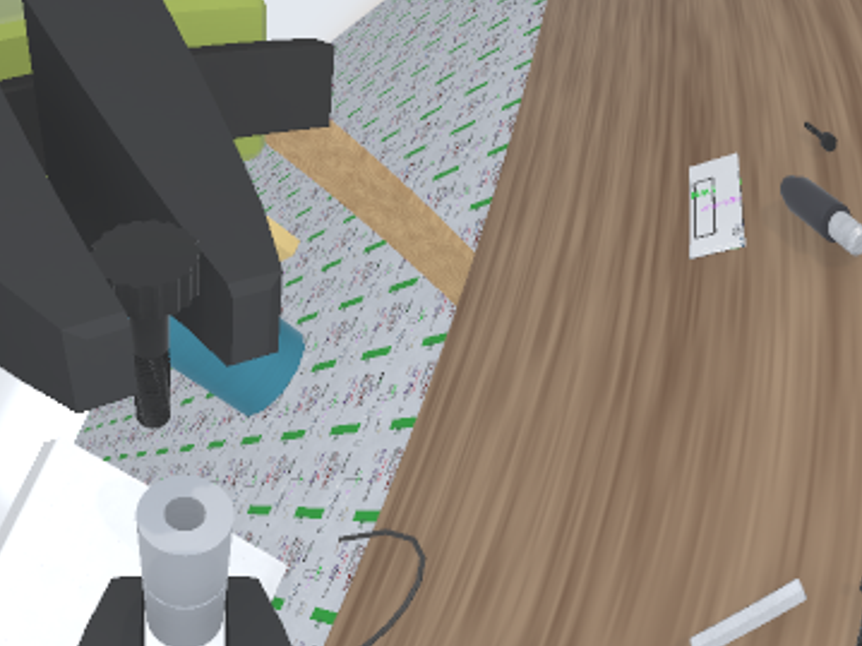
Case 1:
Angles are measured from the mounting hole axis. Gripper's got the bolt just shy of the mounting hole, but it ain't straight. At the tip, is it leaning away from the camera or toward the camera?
Away
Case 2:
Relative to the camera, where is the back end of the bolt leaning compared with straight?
Toward the camera
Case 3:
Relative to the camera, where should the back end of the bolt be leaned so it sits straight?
Away from the camera
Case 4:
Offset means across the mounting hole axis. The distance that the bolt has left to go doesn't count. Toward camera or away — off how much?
1 mm toward the camera.
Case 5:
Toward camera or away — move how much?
1 mm away from the camera.
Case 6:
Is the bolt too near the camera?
Yes
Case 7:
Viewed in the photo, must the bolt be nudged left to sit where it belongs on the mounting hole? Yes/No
No
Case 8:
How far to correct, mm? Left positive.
-3 mm
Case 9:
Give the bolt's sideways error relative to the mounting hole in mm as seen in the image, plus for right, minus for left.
-3 mm
